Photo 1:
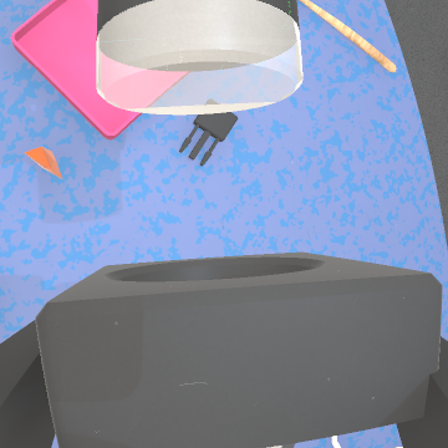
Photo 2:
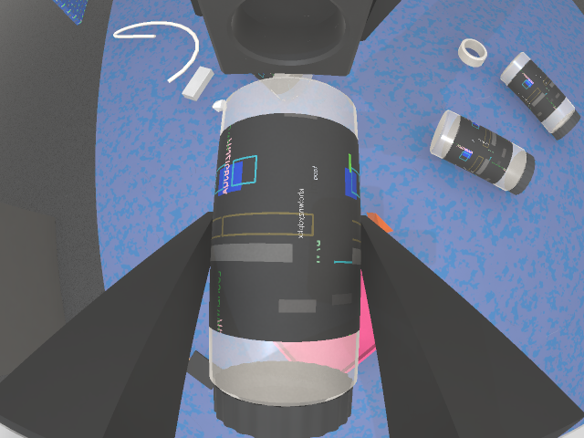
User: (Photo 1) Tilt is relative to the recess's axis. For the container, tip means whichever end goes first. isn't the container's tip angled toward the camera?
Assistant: no
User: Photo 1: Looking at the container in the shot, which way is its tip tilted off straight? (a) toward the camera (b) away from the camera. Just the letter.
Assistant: b
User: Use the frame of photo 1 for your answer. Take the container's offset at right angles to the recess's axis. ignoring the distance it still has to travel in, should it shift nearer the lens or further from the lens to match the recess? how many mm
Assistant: further from the lens, 2.9 mm
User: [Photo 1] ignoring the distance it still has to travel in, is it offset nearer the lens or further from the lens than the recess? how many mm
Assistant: nearer the lens, 2.9 mm
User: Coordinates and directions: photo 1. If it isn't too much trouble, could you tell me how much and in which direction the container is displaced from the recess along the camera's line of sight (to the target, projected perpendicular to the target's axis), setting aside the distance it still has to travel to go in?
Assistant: 2.9 mm toward the camera
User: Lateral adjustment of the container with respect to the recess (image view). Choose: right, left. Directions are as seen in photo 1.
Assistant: Right
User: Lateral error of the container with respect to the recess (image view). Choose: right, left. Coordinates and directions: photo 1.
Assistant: Left
